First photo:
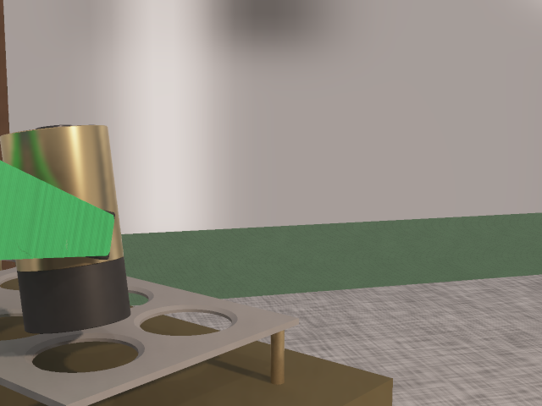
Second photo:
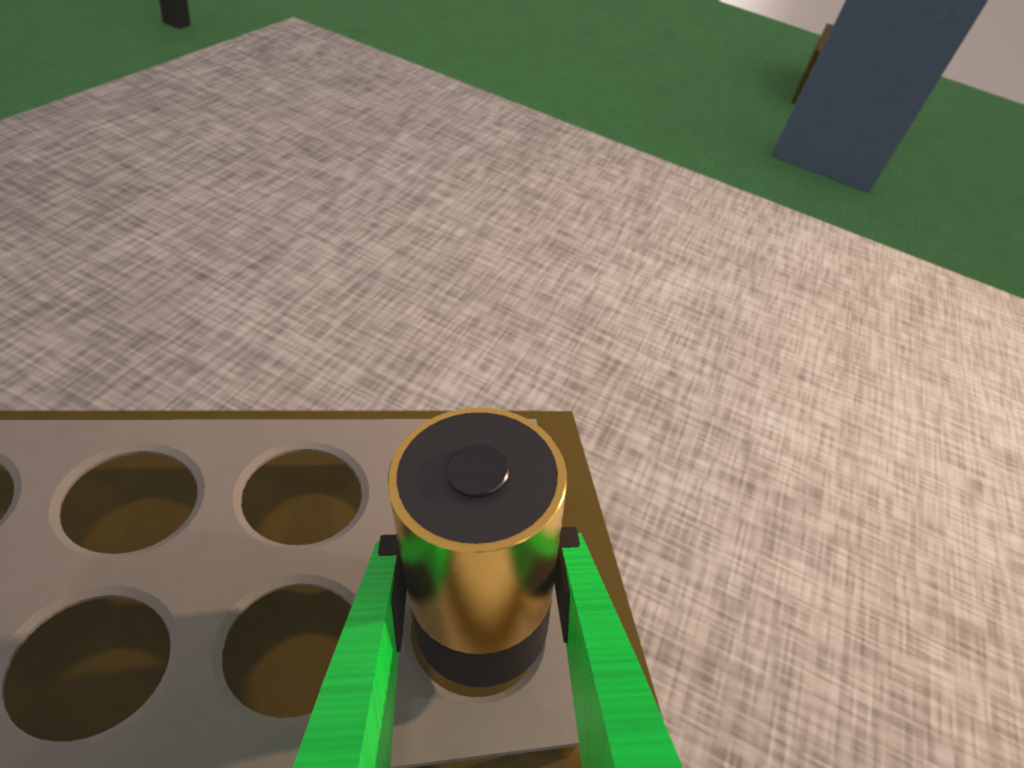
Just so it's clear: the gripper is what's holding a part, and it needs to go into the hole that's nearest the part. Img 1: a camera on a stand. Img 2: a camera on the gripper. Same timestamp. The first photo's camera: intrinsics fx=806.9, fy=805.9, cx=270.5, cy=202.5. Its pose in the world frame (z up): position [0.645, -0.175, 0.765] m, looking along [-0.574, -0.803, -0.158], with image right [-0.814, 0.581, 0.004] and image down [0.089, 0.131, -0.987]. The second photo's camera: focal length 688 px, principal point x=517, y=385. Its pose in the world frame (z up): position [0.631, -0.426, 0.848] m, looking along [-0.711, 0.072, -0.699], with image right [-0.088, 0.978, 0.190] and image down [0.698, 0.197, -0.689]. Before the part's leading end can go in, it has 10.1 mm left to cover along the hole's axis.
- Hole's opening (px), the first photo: x=85, y=351
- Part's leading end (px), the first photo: x=78, y=322
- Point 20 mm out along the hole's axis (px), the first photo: x=83, y=291
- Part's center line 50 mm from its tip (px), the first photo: x=58, y=165
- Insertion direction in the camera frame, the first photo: [0.00, 0.99, 0.16]
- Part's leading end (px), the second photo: x=482, y=620
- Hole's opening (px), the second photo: x=475, y=629
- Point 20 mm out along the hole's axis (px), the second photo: x=488, y=592
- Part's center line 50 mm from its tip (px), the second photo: x=478, y=506
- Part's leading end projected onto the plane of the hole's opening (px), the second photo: x=476, y=637
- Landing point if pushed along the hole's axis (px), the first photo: x=79, y=353
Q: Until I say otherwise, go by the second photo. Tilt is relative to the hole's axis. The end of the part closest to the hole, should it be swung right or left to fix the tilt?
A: It should be swung left.
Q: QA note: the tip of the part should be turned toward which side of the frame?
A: Left
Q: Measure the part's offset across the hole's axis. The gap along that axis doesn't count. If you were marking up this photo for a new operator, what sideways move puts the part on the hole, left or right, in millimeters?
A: Left, 0.8 mm
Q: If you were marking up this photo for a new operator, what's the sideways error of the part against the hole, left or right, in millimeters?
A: Right, 0.8 mm
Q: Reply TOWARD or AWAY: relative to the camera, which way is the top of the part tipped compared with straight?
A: TOWARD
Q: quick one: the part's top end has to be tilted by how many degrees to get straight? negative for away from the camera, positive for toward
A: -3.3°
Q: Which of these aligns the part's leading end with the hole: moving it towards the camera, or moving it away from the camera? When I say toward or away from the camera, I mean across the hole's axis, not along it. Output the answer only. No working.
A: Away
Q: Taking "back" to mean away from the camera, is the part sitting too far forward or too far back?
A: too far forward
